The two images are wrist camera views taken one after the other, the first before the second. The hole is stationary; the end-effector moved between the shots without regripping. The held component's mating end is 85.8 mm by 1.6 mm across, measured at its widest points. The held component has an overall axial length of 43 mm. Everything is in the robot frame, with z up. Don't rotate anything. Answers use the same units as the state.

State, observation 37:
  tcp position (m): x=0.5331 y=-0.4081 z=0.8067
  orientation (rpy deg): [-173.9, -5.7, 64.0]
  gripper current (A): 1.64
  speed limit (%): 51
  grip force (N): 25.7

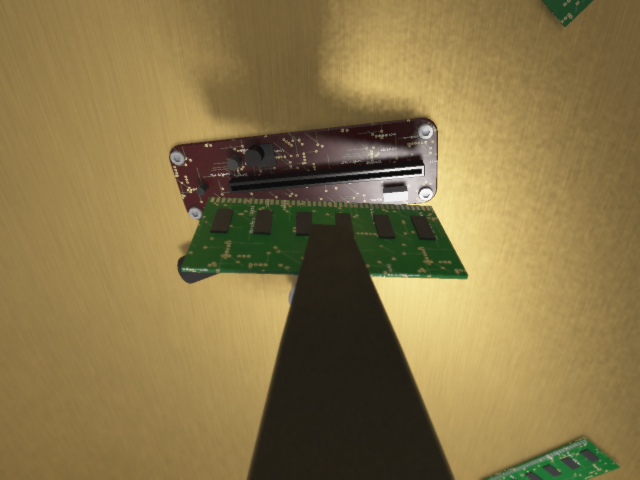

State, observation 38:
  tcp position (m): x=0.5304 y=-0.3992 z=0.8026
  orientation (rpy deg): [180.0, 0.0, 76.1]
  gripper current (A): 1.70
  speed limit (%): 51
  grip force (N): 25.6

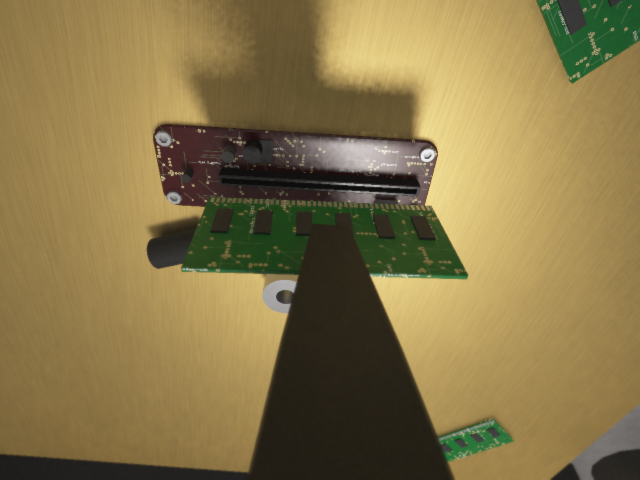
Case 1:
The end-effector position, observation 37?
x=0.5331 y=-0.4081 z=0.8067
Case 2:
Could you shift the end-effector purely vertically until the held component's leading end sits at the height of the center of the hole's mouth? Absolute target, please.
x=0.5304 y=-0.3992 z=0.7785
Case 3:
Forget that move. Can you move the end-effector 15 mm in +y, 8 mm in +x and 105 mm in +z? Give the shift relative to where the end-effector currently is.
x=0.0080 y=0.0150 z=0.1050
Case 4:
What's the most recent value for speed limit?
51%
